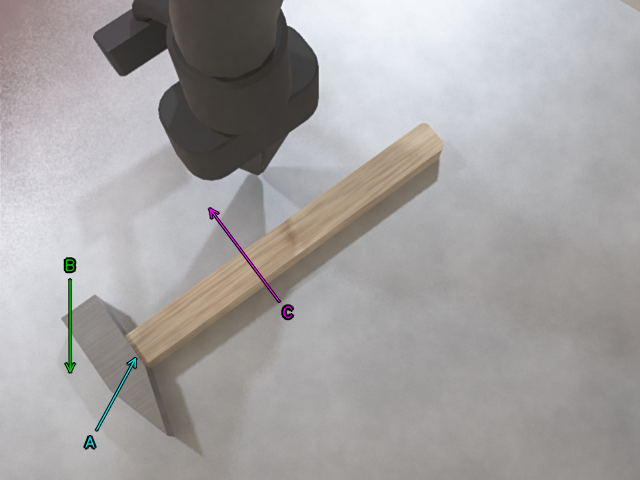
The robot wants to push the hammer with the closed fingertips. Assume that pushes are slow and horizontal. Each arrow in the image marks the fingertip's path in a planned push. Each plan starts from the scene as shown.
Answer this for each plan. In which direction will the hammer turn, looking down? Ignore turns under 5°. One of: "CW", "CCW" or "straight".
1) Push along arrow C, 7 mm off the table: CCW
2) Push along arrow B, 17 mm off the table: CCW
